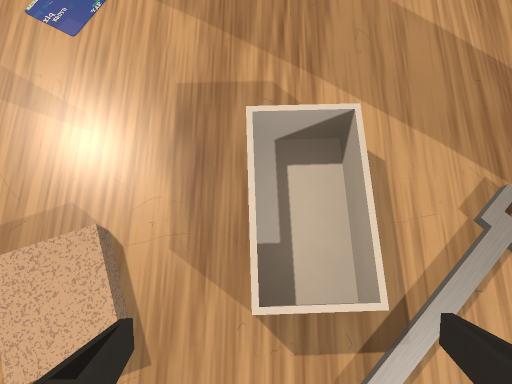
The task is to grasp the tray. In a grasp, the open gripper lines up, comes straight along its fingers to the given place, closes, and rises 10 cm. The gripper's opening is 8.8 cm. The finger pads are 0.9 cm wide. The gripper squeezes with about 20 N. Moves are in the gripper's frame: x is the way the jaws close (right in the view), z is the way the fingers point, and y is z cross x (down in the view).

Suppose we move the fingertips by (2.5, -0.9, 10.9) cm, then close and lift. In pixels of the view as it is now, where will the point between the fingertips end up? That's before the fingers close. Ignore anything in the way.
(311, 219)

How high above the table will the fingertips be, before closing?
4.3 cm

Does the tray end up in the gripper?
Yes.

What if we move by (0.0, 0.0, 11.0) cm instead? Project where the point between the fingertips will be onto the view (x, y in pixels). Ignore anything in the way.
(268, 234)

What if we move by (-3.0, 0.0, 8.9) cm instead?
(214, 245)
